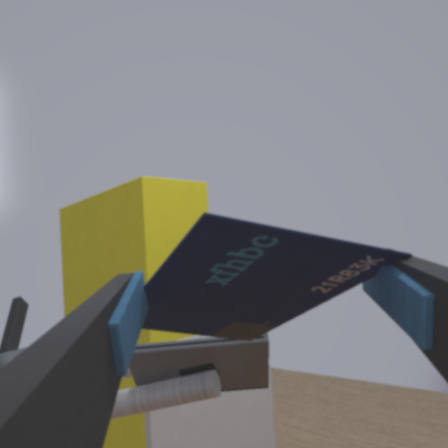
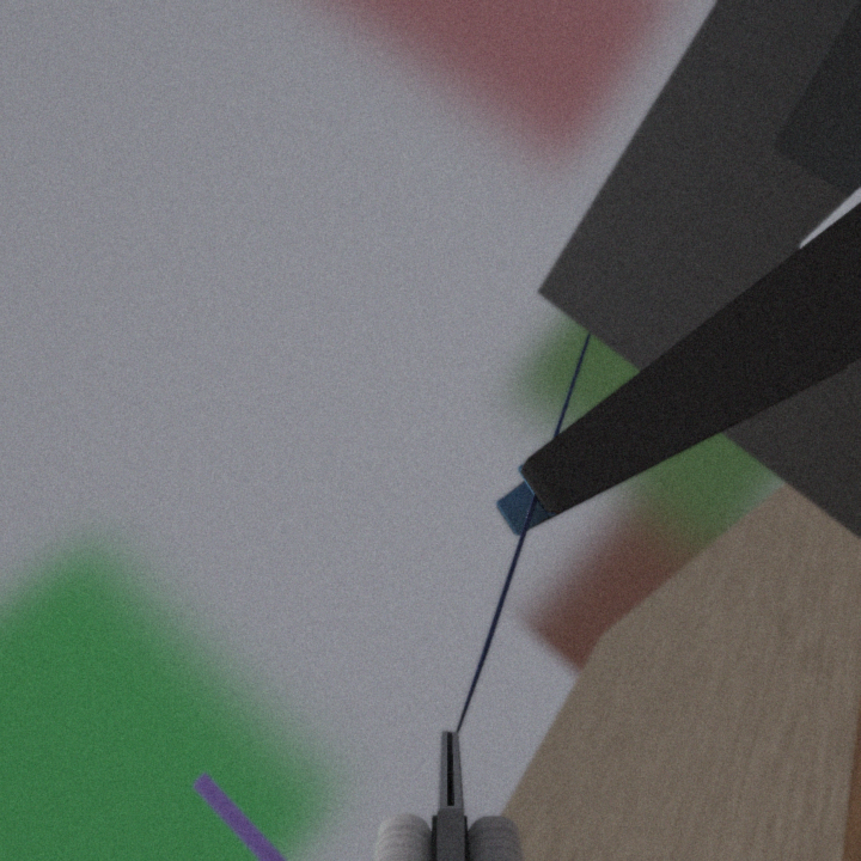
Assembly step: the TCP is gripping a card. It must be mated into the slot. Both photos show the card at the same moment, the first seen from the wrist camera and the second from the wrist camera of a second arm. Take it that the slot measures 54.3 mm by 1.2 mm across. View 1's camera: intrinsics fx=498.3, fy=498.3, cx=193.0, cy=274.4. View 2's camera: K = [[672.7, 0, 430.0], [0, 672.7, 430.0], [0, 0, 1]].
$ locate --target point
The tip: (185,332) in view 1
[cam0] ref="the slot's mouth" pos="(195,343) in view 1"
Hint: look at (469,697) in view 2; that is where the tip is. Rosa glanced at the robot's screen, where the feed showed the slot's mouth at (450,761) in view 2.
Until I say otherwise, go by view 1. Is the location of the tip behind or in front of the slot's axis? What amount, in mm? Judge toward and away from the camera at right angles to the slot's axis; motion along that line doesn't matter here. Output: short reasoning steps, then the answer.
View 1: tip at (185,332), slot at (195,343)
View 2: tip at (469,697), slot at (450,761)
Let g be the gap along the axis, d the offset away from view 1's camera, and s the offset to the right in view 1
s ≈ -3.3 mm
In view 1 it looks 4.4 mm out along the axis: 0.56 g + 0.83 d + 0.01 s = 4.4
In view 2 it looks 11.9 mm out along the axis: 0.97 g - 0.03 d + 0.24 s = 11.9
Solving: g = 13.0 mm, d = -3.4 mm
So: In front, 3.4 mm
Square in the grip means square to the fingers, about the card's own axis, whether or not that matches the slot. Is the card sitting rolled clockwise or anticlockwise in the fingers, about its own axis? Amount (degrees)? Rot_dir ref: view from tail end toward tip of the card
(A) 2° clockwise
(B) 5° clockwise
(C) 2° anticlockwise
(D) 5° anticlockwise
B
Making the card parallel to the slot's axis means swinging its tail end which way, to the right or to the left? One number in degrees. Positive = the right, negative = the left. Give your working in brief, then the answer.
Tip at (185,332)
50 mm back along its center line: (244,288)
If it were straight, that would be at (165,236)
The difference has a component of 66.8 px to the right
At about 3.43 px/mm, that's 66.8 / 3.43 = 19.5 mm
Its tail end leans asin(19.5 / 50) = 23° that way, so its tip points to the left
So: -23
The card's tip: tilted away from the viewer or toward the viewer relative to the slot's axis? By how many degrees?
Away, 24°
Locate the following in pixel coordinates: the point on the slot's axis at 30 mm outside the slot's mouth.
(187,295)
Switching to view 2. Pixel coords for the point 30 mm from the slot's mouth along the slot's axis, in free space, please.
(451,610)
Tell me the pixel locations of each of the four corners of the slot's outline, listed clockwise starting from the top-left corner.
(447,733), (452,733), (454,803), (447,803)
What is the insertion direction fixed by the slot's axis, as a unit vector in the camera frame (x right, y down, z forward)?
[-0.01, 0.98, -0.21]
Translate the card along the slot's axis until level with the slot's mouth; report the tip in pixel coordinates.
(469,766)
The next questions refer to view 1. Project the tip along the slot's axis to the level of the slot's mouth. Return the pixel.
(188,351)
